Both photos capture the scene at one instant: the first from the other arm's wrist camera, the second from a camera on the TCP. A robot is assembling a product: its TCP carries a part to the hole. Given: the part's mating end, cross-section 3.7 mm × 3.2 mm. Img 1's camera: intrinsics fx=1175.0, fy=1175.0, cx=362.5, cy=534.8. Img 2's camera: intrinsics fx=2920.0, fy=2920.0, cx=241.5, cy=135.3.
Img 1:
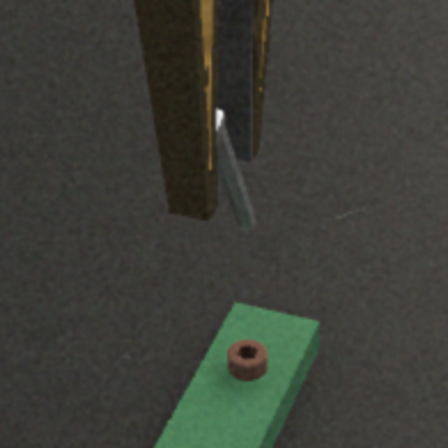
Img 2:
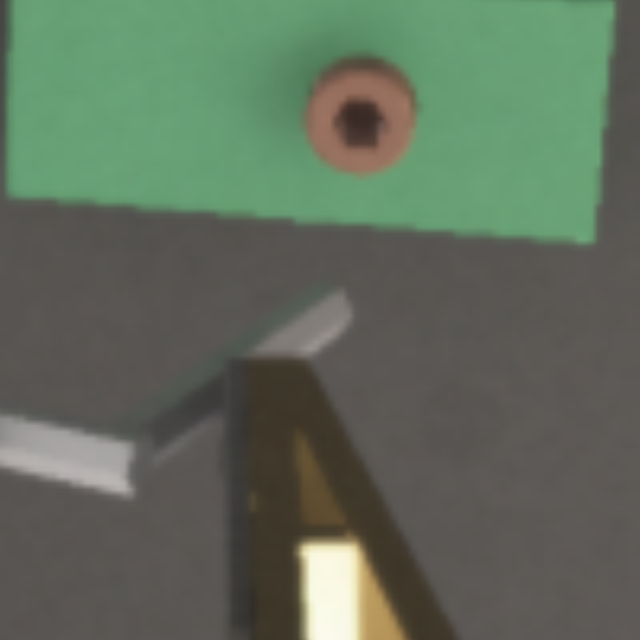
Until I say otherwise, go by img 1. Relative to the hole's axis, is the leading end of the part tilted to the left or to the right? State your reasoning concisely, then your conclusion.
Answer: Leading end at (247,224)
20 mm back along its center line: (225,160)
If it were straight, that would be at (242,133)
The difference has a component of 18.3 px to the left
At about 5.64 px/mm, that's 18.3 / 5.64 = 3.2 mm
Its back end leans asin(3.2 / 20) = 9° that way, so its leading end points to the right
Final answer: Right
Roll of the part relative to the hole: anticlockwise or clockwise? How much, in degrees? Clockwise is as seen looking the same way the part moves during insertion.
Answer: Hard to tell from this view: somewhere between 27° clockwise and 5° anticlockwise. I'd look again from closer, or from another side.
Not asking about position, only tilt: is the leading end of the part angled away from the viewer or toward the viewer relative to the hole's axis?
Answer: Away
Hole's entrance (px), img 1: (246,351)
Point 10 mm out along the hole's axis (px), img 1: (244,316)
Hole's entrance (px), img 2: (358,124)
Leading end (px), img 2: (329,307)
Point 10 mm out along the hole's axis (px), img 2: (348,166)
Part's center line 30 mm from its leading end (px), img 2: (113,458)
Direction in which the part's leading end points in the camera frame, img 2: [0.45, -0.25, 0.86]
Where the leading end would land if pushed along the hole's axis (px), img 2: (367,146)
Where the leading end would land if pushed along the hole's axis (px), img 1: (256,351)
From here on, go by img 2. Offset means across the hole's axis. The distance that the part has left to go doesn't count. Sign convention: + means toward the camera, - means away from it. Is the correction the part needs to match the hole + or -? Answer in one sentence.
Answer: The correction is +.
